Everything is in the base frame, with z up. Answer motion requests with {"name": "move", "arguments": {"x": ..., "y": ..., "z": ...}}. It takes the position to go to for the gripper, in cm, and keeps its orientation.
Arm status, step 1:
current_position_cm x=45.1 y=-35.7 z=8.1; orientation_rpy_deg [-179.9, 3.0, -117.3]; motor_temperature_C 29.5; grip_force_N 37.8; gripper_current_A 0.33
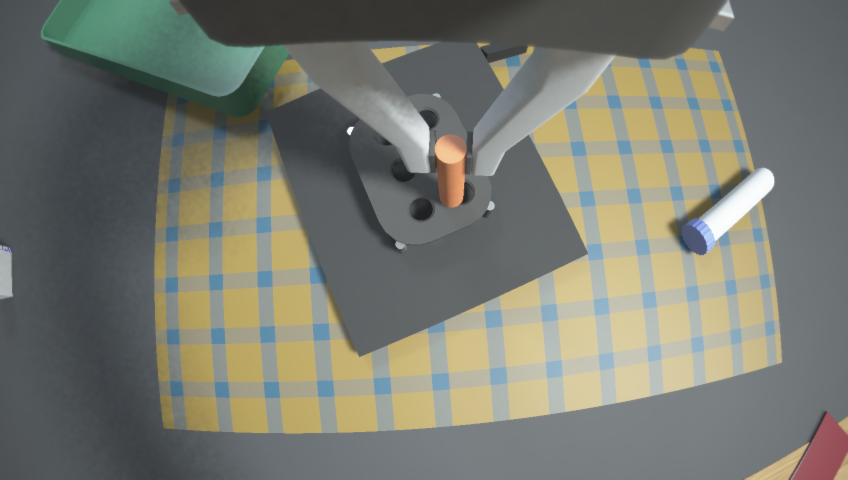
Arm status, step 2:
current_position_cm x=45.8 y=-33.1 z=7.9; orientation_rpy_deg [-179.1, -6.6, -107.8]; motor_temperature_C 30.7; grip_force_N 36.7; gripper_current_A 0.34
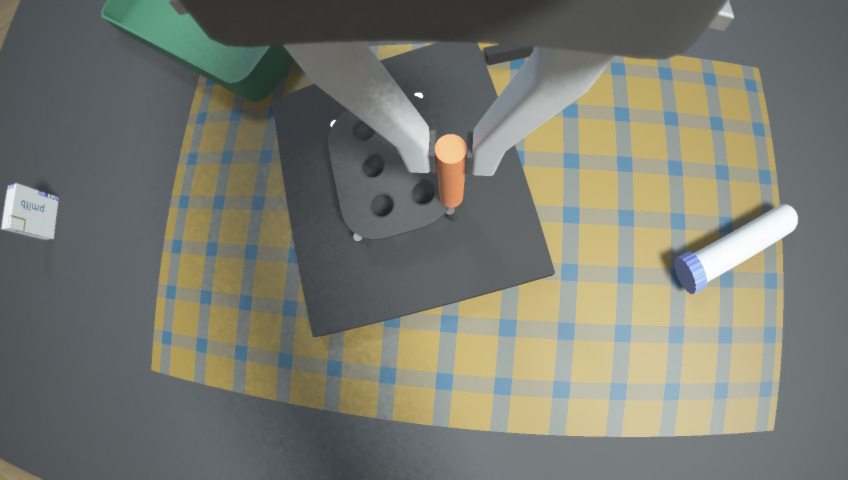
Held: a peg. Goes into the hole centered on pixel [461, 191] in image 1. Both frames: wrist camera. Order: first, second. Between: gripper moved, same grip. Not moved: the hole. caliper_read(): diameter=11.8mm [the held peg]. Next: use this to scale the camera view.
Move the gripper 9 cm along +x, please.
{"name": "move", "arguments": {"x": 54.8, "y": -33.1, "z": 7.9}}
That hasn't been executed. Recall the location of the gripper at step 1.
x=45.1 y=-35.7 z=8.1
